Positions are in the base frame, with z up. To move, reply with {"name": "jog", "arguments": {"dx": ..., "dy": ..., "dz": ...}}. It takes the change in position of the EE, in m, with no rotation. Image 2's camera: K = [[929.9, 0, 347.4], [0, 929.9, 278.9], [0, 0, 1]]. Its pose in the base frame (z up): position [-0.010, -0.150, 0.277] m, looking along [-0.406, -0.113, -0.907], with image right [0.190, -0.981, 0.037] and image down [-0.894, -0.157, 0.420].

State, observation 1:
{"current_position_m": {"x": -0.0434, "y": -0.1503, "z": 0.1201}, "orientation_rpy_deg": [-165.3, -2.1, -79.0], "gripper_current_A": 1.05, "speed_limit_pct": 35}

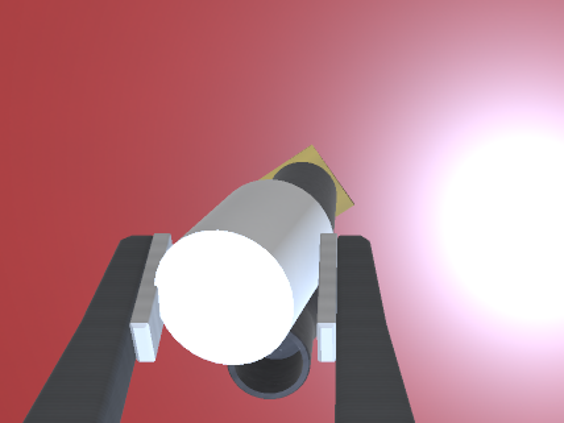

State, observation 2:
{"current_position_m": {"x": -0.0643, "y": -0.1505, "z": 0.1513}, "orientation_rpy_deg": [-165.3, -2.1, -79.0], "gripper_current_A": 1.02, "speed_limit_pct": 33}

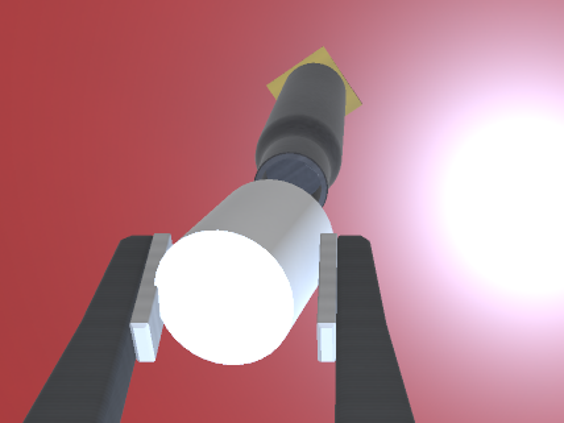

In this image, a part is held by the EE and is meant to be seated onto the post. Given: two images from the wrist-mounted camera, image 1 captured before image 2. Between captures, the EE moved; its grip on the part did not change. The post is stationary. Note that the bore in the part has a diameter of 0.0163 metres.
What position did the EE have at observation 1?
{"x": -0.0434, "y": -0.1503, "z": 0.1201}

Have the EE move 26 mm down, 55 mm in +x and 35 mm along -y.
{"name": "jog", "arguments": {"dx": 0.0550, "dy": -0.0350, "dz": -0.0260}}
